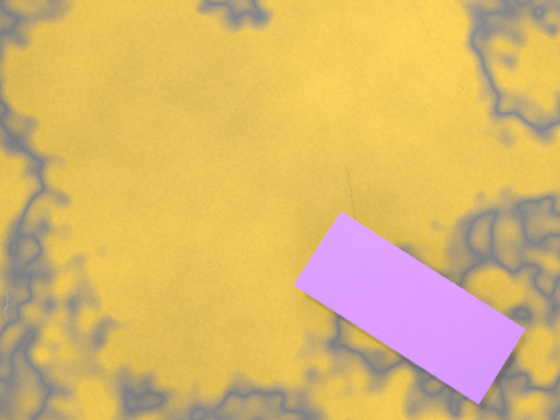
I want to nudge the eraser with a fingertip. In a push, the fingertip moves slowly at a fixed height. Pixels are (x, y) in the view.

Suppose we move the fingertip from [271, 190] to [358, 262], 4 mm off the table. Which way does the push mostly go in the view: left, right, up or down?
right

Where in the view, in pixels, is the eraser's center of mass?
[409, 305]

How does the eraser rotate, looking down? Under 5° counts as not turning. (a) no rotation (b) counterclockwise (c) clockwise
a
